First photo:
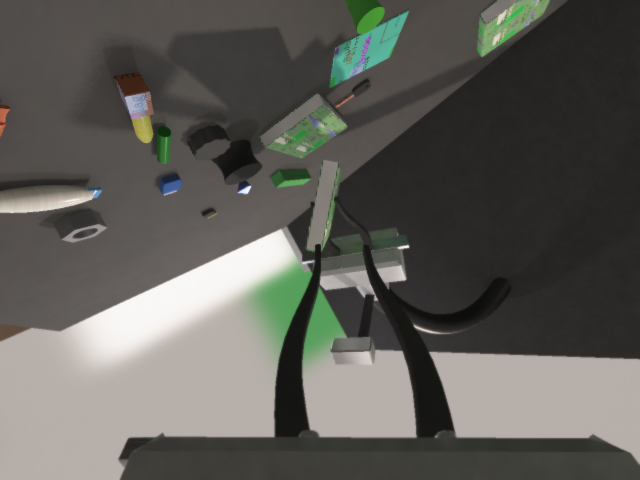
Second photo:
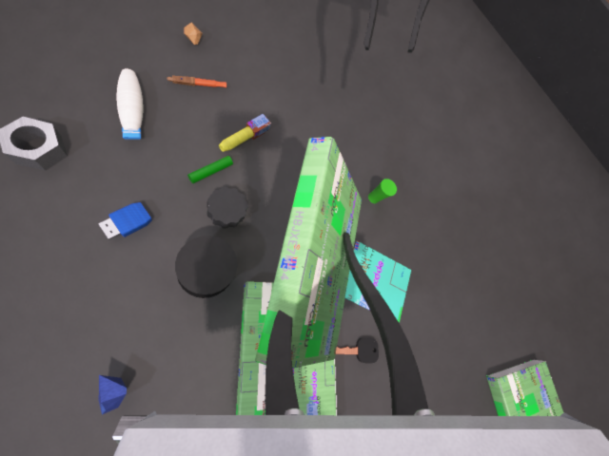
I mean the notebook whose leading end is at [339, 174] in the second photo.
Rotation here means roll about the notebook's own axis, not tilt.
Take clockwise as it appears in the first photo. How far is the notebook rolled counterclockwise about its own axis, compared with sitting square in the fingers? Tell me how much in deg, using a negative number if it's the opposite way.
-23.5
